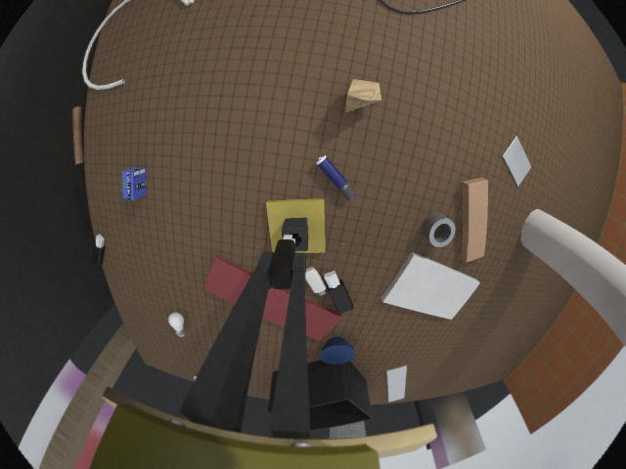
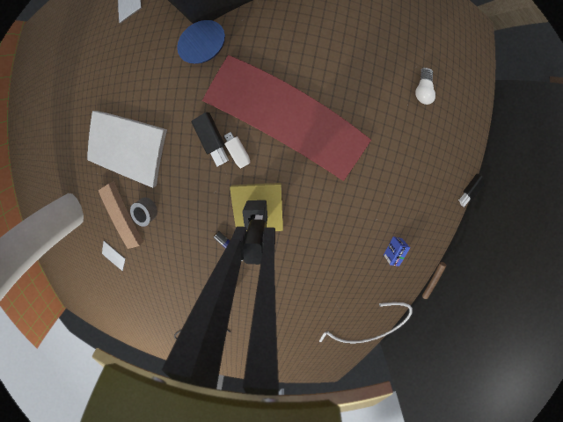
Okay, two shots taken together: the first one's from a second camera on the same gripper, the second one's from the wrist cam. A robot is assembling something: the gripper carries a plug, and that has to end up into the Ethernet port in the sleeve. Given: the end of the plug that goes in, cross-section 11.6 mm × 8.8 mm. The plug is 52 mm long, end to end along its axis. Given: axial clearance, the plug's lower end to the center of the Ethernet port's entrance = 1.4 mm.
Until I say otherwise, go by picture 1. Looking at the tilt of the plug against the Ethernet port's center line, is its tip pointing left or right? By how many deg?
0°
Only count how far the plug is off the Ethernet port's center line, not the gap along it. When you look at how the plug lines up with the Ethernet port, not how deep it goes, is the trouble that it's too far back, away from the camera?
Yes
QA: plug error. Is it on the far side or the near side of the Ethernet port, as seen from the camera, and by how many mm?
Far side, 2 mm
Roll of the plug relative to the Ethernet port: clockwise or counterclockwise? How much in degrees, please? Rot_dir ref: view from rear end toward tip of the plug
clockwise, 4°
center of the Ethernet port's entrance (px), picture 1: (294, 240)
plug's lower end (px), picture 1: (288, 241)
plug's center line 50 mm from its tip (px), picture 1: (280, 276)
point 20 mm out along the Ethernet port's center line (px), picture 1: (292, 251)
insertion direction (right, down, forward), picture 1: [0.00, -0.41, 0.91]
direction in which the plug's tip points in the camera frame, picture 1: [0.00, -0.41, 0.91]
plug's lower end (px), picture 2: (259, 220)
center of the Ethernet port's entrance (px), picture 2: (254, 220)
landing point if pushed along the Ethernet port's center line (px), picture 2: (259, 220)
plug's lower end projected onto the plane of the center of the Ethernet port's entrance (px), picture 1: (288, 240)
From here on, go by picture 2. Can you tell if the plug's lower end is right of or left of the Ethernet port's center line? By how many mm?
right, 5 mm
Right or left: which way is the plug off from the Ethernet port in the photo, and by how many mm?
Right, 5 mm
